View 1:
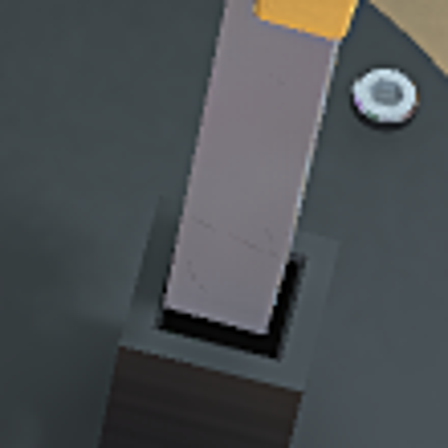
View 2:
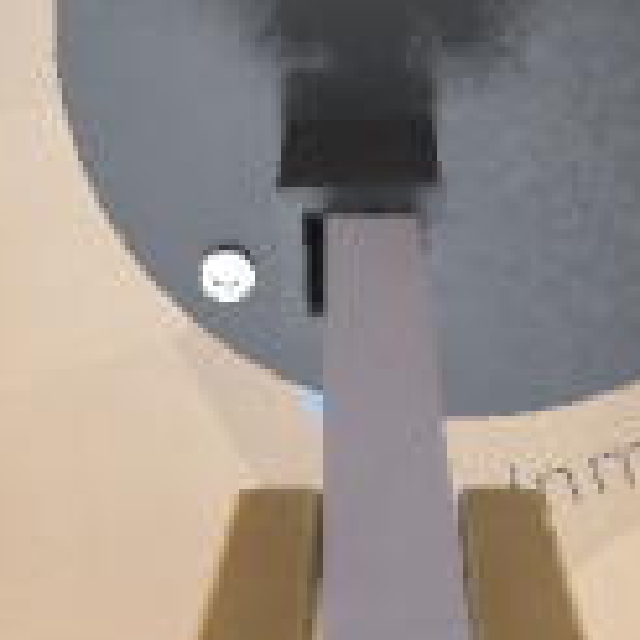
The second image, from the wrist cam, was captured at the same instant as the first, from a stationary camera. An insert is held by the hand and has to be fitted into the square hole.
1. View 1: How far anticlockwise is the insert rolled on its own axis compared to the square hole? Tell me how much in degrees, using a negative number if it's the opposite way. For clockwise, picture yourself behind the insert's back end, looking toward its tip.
-2
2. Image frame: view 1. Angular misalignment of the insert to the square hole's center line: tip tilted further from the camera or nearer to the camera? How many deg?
nearer, 1°
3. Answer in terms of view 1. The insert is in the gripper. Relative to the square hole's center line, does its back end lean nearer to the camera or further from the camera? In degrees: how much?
further, 1°
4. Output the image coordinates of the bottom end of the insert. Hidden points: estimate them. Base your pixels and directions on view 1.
(226, 279)
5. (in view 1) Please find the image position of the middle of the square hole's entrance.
(230, 292)
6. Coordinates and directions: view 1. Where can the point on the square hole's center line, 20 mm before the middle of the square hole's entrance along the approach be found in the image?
(259, 168)
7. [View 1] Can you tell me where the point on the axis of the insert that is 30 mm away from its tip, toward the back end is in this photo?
(270, 83)
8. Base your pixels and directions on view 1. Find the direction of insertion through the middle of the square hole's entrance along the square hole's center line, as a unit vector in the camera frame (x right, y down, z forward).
[-0.07, 0.59, 0.80]
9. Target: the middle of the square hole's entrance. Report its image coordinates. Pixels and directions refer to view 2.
(361, 263)
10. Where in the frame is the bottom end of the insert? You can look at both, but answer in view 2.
(371, 258)
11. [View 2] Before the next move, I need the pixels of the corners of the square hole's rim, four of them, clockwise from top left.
(306, 216), (411, 212), (414, 309), (311, 312)
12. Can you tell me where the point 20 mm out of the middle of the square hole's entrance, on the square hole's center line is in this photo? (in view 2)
(359, 342)
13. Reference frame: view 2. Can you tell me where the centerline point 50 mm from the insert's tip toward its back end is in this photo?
(384, 492)
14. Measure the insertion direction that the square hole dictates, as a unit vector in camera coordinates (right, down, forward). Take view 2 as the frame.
[-0.03, -0.32, 0.95]
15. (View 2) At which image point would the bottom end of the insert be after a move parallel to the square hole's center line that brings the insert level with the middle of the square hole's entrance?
(371, 257)
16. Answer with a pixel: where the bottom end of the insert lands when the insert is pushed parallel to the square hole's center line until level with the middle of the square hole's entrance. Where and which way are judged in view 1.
(226, 281)
